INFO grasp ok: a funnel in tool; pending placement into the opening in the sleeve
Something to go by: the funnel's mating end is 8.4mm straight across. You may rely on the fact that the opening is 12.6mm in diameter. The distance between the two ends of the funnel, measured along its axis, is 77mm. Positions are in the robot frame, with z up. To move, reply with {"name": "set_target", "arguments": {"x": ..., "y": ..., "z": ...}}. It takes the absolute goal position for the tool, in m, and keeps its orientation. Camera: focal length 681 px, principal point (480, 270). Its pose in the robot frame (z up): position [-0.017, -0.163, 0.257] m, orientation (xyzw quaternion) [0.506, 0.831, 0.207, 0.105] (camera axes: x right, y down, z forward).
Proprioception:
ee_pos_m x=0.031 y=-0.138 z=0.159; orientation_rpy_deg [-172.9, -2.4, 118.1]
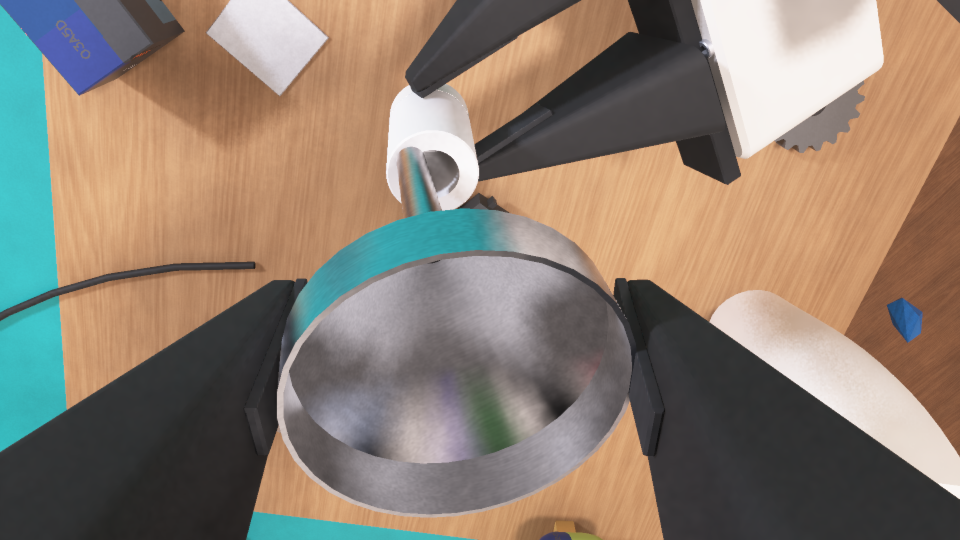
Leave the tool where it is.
{"name": "set_target", "arguments": {"x": 0.031, "y": -0.138, "z": 0.159}}
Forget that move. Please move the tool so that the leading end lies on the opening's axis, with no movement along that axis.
{"name": "set_target", "arguments": {"x": 0.033, "y": -0.132, "z": 0.158}}
